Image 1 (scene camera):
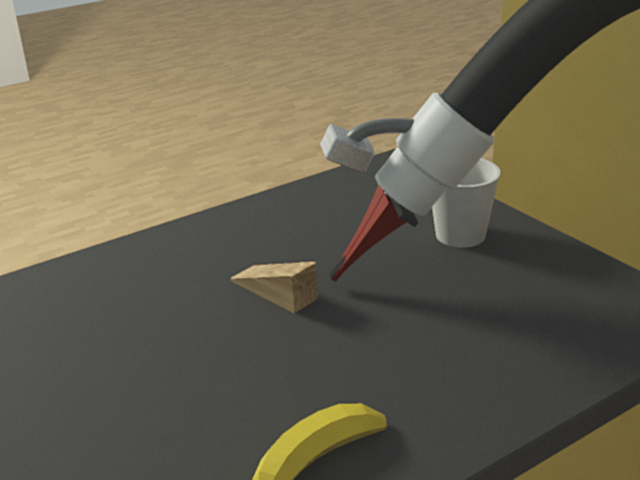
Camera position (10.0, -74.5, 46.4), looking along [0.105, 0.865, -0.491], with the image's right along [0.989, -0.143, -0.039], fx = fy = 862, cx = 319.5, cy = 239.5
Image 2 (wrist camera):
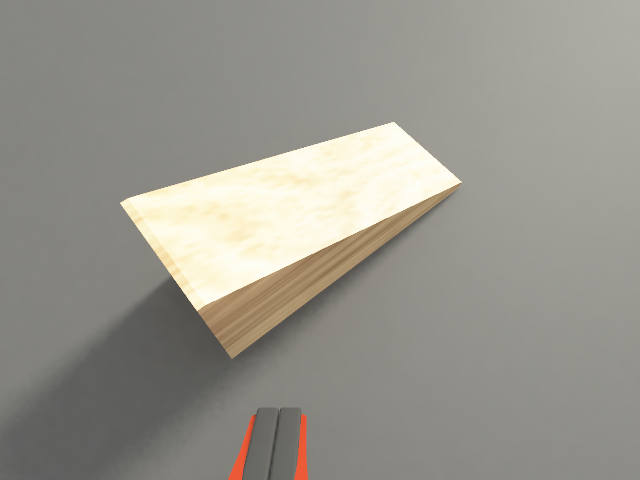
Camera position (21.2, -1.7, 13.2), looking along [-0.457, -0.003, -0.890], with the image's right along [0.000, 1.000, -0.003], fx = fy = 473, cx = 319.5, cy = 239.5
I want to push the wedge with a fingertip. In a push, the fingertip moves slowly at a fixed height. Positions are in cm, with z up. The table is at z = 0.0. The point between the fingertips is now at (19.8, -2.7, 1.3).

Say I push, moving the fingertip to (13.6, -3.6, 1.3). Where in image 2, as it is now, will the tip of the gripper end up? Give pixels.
(257, 197)

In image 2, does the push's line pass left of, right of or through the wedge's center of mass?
Left of it

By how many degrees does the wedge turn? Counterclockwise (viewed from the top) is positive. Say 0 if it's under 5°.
-35
